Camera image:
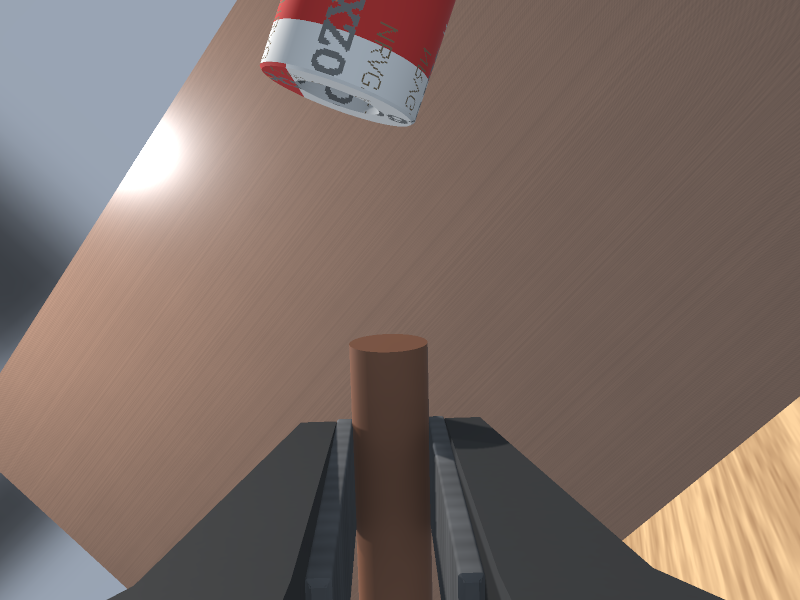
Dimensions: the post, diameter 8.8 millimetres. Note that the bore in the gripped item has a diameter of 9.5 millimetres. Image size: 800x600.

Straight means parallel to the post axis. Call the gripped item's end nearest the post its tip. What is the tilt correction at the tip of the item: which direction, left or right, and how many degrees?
Right, 20°

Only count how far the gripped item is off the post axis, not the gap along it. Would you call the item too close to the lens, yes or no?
No

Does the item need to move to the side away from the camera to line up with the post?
No

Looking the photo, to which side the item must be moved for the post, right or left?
Right

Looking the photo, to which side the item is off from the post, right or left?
Left

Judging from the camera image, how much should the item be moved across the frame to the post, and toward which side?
5 mm toward the right

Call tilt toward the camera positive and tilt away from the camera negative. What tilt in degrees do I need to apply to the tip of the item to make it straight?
-5°

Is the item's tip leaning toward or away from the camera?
It's leaning toward the camera.

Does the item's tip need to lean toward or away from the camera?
It needs to lean away from the camera.
